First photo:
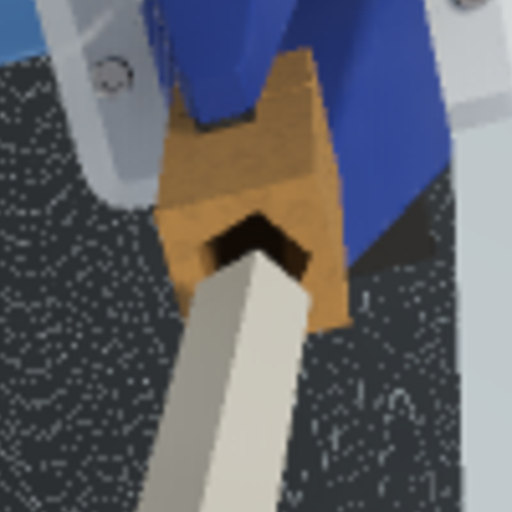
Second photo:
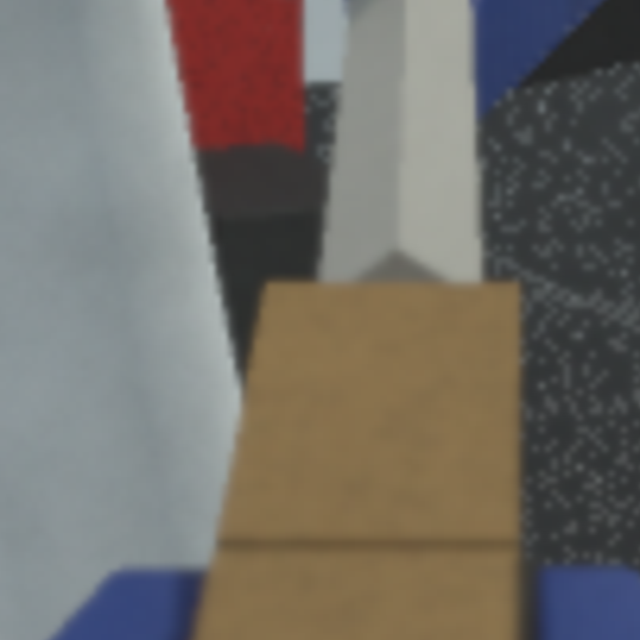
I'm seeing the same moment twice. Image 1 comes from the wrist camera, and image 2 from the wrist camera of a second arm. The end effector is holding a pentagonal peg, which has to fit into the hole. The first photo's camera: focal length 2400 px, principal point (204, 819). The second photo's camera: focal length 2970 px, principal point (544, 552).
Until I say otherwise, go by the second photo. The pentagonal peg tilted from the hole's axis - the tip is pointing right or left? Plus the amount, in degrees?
right, 1 degree
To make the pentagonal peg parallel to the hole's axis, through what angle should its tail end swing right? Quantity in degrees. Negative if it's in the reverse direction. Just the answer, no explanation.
1
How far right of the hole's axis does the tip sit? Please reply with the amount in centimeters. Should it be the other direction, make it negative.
-0.01
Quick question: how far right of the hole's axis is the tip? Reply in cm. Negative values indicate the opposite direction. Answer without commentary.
-0.01
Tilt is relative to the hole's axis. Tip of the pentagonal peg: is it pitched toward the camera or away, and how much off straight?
Toward, 5°
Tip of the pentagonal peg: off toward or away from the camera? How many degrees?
Toward, 5°
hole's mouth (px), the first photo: (253, 269)
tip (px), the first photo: (252, 306)
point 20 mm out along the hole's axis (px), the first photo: (249, 376)
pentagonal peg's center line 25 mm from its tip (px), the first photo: (216, 477)
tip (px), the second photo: (400, 329)
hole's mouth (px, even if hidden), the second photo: (396, 399)
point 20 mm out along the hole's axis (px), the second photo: (414, 219)
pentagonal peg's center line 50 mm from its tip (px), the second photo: (409, 43)
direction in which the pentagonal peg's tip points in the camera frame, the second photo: [0.03, 0.42, -0.91]
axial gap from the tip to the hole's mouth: 0.72 cm
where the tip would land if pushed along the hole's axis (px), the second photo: (393, 399)
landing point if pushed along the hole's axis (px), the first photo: (253, 270)
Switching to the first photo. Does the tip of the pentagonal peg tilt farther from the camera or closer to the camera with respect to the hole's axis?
closer
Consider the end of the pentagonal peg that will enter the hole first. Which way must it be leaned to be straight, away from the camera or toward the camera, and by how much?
Away from the camera, 3°
